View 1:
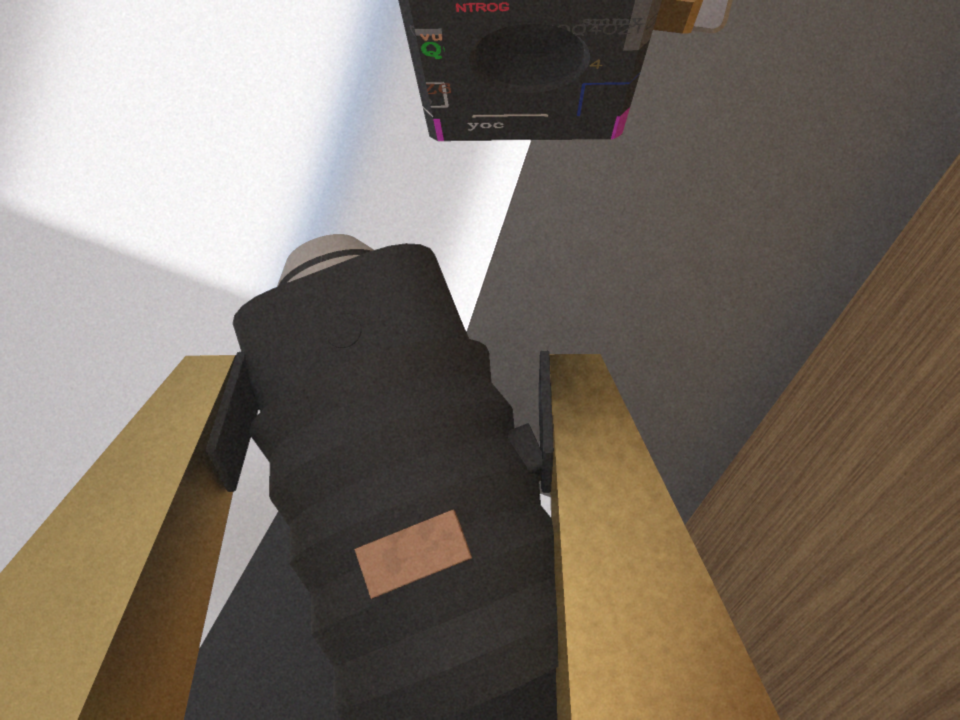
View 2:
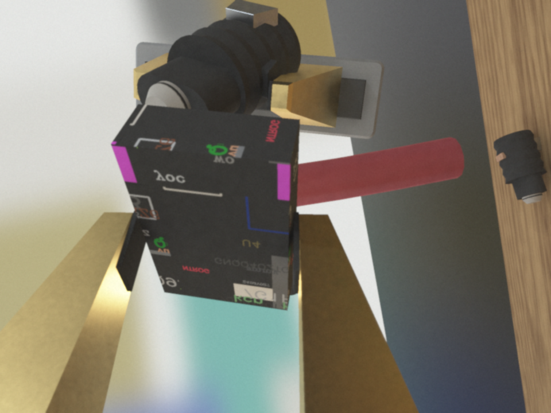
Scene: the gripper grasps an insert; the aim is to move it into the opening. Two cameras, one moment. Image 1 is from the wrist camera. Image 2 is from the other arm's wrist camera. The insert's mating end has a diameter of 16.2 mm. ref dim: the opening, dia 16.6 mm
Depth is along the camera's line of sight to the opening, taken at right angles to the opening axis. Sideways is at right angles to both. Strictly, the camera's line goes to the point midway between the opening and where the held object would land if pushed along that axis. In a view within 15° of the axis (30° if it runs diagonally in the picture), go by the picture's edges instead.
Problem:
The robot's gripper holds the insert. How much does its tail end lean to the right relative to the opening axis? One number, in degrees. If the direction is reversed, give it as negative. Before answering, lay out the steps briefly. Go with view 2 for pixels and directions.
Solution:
Tip at [158, 113]
50 mm back along its center line: [248, 59]
If it were straight, that would be at [203, 40]
The difference has a component of 49.6 px to the right
At about 2.66 px/mm, that's 49.6 / 2.66 = 18.6 mm
Its tail end leans asin(18.6 / 50) = 22° that way, so its tip points to the left
=> 22
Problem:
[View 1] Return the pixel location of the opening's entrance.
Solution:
[529, 61]
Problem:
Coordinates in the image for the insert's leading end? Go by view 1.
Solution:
[323, 255]
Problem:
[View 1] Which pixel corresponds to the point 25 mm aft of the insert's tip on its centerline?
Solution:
[378, 408]
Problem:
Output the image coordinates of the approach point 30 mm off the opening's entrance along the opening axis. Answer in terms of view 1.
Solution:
[530, 251]
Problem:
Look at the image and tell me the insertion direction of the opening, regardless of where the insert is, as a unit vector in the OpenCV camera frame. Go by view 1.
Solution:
[0.00, -0.98, 0.18]
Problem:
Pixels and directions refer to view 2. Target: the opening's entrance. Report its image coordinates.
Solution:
[230, 195]
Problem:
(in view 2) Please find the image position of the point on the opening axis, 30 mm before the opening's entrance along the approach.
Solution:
[254, 127]
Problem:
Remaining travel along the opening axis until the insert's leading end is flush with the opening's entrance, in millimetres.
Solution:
29.7 mm
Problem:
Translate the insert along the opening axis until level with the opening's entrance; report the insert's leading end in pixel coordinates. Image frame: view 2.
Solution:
[119, 176]
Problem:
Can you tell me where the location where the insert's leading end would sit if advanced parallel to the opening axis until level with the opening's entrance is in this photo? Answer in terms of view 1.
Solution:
[331, 71]
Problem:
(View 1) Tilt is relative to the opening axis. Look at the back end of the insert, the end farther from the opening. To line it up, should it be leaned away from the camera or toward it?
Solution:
Away
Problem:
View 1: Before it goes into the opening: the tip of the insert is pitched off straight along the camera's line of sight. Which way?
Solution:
Away from the lens
